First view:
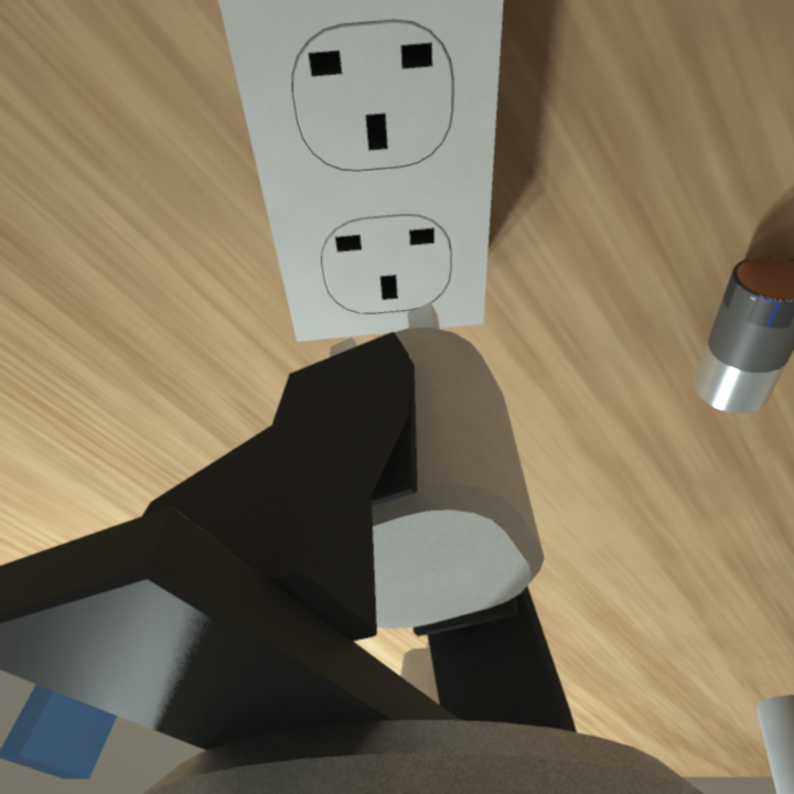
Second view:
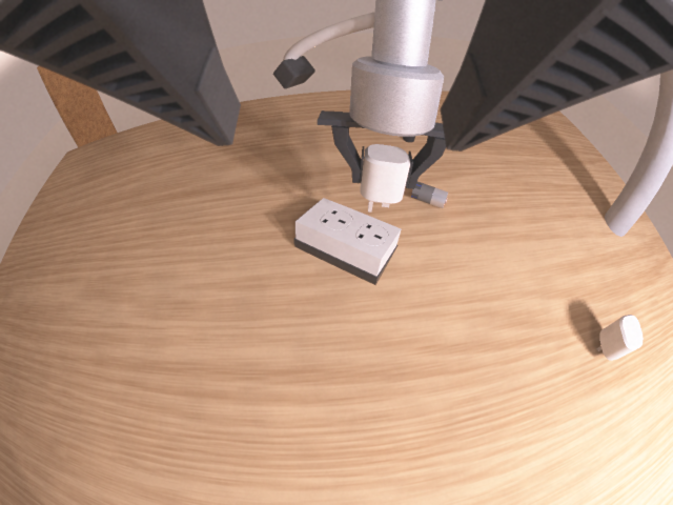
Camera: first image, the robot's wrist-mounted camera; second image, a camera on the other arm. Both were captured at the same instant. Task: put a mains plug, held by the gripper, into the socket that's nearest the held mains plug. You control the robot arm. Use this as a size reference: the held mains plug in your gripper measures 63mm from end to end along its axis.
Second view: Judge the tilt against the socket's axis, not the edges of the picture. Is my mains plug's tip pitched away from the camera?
Yes.

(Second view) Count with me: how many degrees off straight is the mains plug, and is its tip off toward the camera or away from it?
2 degrees, away from the camera.

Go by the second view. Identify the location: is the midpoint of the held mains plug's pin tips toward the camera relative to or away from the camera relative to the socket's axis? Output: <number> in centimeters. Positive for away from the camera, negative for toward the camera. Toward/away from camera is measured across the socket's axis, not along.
0.04

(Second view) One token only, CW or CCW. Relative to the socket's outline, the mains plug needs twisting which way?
CW

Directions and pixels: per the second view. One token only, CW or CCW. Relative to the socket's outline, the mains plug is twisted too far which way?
CCW

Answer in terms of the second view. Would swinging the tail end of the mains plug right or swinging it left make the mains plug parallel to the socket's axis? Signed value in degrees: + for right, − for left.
1
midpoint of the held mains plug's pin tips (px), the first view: (399, 354)
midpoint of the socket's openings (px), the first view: (387, 267)
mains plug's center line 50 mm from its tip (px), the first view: (412, 516)
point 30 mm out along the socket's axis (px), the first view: (395, 328)
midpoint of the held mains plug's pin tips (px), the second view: (378, 205)
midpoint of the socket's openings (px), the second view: (372, 234)
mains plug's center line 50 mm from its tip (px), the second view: (385, 165)
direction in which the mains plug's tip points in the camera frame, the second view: [-0.07, 0.72, 0.69]
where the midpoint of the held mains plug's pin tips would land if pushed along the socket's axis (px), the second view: (372, 234)
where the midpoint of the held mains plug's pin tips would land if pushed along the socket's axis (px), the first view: (388, 267)

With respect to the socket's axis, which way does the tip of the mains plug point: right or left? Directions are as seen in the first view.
right

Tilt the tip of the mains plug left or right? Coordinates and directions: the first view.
Left
